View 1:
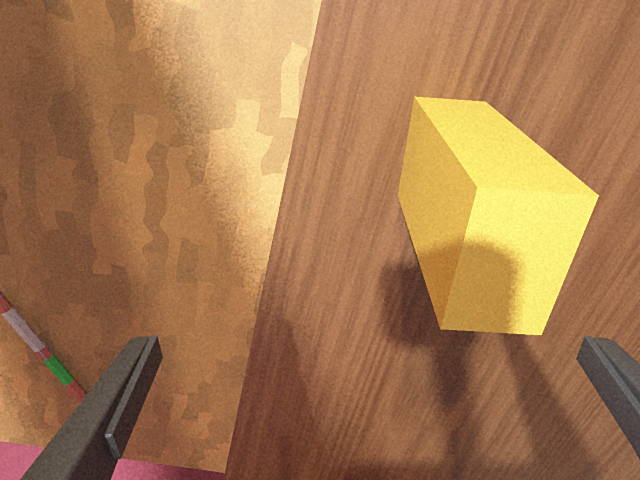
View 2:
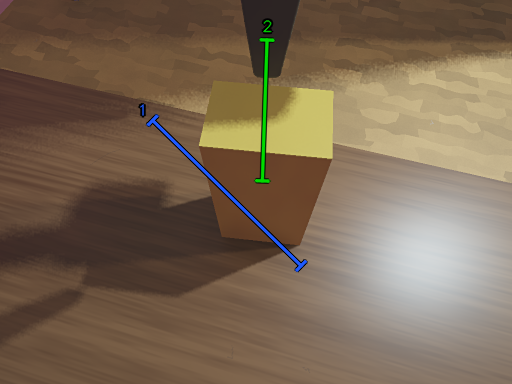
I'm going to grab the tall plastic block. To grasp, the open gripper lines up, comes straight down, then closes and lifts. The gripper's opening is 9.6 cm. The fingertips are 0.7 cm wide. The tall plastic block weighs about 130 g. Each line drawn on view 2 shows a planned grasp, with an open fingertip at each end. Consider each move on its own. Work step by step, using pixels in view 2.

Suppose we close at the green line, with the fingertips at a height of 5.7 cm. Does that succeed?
Open fingertips: (262, 180) and (267, 40)
Way in: a finger hits the tall plastic block at (273, 129).
Answer: No.

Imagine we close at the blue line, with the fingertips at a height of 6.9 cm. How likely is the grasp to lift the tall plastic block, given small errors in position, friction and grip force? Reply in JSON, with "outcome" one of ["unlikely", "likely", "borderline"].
Open fingertips: (152, 120) and (301, 265)
Way in: clear.
The fingers overlap it by 2.8 cm from their tips.
They meet a corner or a slope.
That's too steep for friction to hold.
Answer: {"outcome": "unlikely"}
